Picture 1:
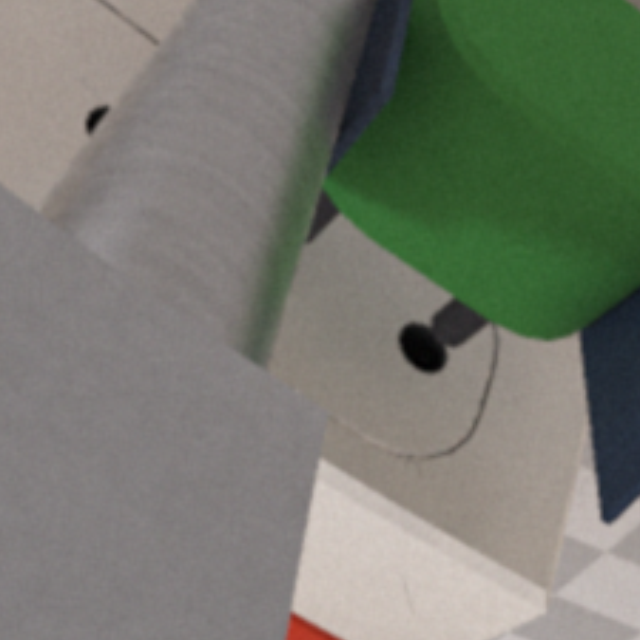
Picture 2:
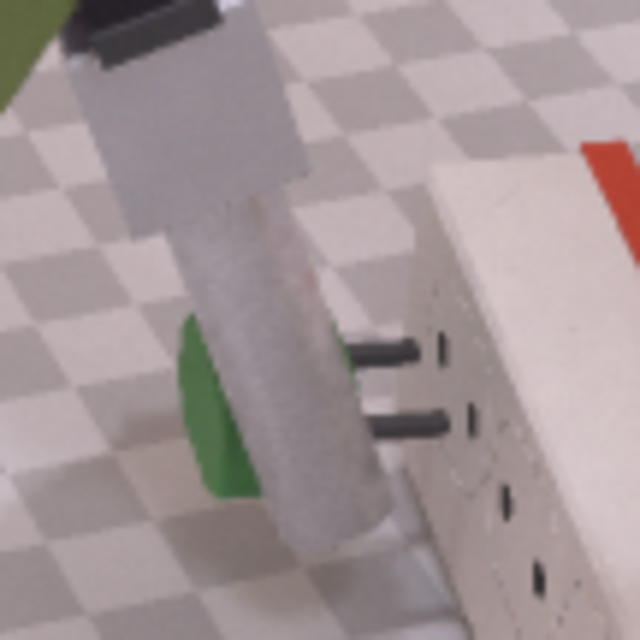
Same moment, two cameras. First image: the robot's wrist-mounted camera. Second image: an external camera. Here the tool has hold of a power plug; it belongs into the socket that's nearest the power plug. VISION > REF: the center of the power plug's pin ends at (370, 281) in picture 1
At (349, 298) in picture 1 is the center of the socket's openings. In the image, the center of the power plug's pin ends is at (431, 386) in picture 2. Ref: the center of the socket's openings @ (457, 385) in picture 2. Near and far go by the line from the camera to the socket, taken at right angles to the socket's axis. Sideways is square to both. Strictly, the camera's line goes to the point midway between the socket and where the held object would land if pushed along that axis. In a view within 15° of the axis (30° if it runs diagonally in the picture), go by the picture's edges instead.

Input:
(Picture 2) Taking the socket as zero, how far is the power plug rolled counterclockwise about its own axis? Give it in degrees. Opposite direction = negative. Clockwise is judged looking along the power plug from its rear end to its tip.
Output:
0
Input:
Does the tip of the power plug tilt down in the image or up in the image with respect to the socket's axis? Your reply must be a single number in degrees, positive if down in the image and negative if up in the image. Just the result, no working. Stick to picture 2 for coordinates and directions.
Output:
0
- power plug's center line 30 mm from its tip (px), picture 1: (548, 119)
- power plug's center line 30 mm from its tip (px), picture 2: (250, 401)
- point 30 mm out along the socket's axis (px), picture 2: (275, 401)
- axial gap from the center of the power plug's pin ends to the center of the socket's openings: 4 mm
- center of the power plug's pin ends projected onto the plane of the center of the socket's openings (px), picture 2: (457, 384)
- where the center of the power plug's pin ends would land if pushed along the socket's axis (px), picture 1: (349, 300)
